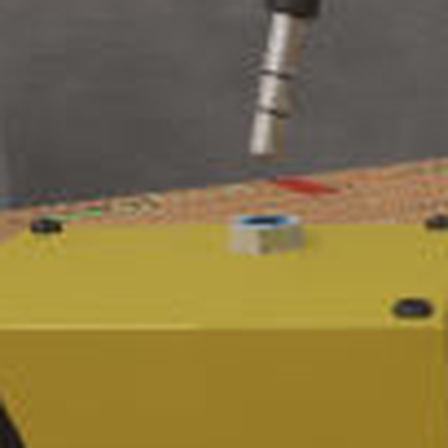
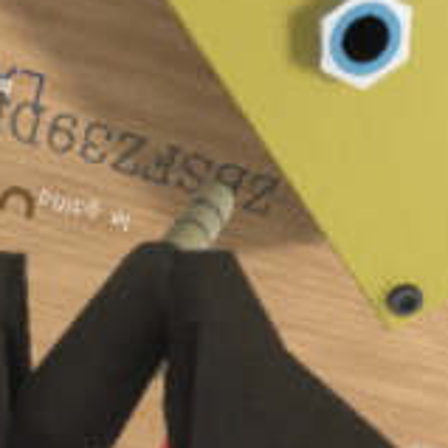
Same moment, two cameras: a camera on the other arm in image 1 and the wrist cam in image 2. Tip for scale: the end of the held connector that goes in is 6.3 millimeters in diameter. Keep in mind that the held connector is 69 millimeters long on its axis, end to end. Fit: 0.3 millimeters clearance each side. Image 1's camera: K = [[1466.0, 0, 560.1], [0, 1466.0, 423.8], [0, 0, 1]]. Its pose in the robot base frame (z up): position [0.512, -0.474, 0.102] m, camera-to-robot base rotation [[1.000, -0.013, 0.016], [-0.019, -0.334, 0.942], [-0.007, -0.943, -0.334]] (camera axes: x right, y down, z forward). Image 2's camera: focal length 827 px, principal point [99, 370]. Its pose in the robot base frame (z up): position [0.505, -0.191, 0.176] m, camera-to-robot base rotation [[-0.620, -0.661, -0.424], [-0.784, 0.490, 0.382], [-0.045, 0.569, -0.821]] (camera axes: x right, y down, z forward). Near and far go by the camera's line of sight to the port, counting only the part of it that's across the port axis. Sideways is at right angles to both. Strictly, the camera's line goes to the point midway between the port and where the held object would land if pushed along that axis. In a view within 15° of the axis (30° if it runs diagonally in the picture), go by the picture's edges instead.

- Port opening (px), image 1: [264, 220]
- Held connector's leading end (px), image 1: [263, 158]
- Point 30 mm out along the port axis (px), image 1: [252, 58]
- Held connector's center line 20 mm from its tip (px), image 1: [281, 61]
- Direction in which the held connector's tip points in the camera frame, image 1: [-0.20, 0.97, 0.11]
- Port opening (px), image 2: [365, 39]
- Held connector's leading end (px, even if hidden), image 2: [215, 199]
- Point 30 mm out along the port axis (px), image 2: [421, 100]
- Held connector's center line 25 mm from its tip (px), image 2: [171, 264]
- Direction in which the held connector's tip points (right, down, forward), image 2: [0.35, -0.51, 0.79]
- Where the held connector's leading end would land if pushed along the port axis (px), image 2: [212, 183]
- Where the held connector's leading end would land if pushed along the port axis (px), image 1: [266, 191]
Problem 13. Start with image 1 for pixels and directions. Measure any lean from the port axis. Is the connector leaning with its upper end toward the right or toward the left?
Its upper end is leaning toward the right.
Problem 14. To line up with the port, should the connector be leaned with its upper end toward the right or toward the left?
Its upper end should be leaned toward the left.
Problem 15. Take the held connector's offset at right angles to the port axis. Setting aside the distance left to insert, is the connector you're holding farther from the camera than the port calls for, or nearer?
Farther
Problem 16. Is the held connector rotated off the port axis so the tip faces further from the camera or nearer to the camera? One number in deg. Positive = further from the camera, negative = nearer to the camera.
-11
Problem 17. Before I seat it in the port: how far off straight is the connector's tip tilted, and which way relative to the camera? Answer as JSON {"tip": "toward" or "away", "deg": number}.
{"tip": "toward", "deg": 11}
